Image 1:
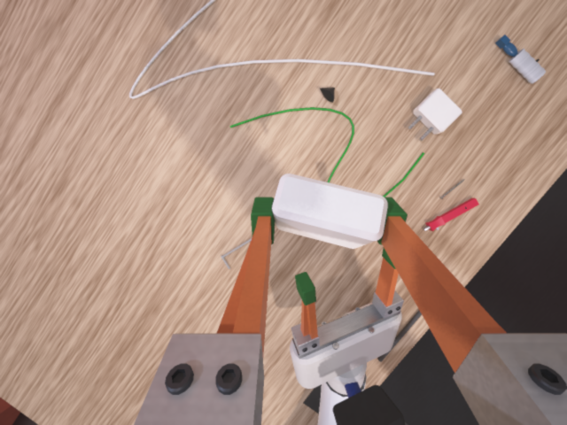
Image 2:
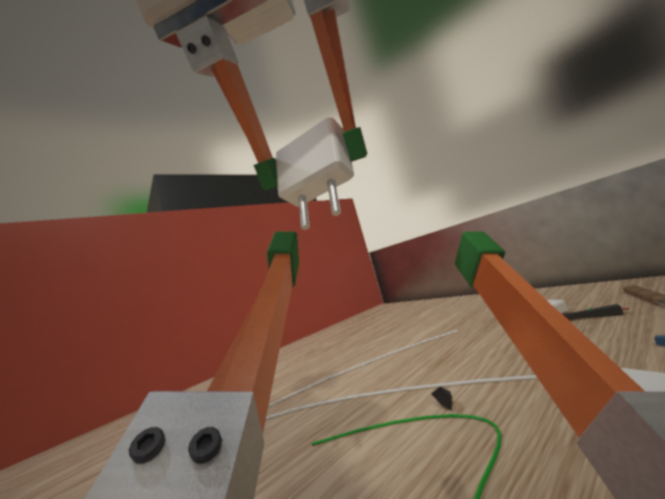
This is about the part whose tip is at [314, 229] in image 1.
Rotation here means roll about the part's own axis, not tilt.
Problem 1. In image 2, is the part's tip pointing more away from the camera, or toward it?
toward
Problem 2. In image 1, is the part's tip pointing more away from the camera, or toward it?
away
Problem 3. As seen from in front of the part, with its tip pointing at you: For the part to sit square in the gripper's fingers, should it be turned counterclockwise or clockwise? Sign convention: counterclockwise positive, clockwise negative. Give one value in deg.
-15
